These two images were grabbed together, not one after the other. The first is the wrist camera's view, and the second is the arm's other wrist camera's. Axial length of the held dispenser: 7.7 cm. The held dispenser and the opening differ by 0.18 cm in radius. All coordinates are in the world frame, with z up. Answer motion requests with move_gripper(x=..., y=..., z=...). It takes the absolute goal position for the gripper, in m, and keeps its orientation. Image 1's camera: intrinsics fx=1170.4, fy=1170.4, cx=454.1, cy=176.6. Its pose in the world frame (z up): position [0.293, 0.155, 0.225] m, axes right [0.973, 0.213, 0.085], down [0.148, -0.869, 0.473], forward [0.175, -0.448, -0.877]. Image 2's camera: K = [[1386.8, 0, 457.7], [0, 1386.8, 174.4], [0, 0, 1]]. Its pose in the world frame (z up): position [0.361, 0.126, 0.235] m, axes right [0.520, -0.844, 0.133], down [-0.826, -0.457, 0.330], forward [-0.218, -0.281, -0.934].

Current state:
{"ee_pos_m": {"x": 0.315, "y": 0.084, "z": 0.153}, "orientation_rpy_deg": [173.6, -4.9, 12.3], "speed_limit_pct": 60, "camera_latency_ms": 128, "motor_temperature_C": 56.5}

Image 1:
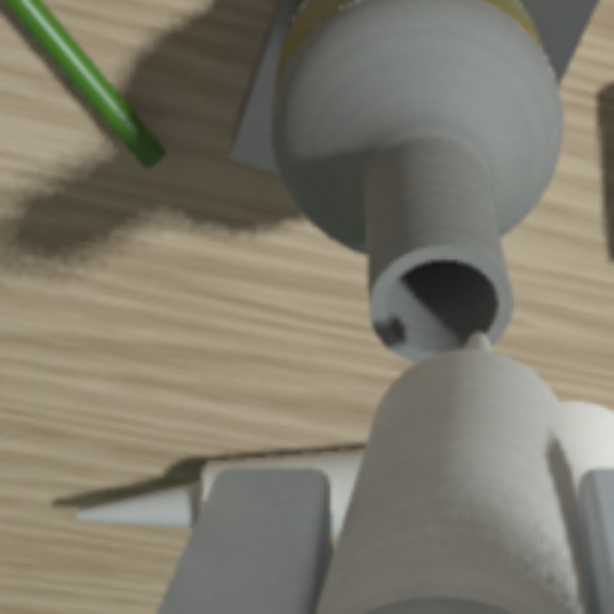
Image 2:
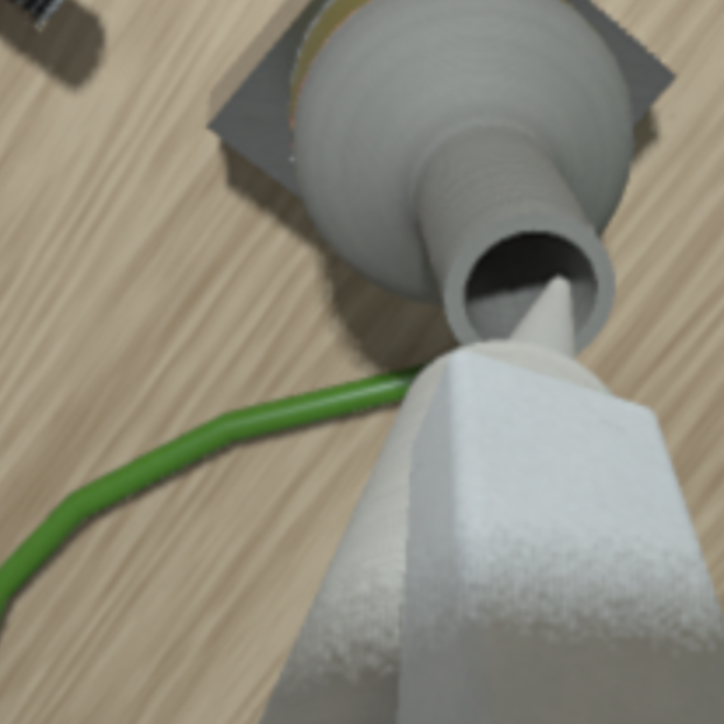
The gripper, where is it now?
{"x": 0.315, "y": 0.084, "z": 0.153}
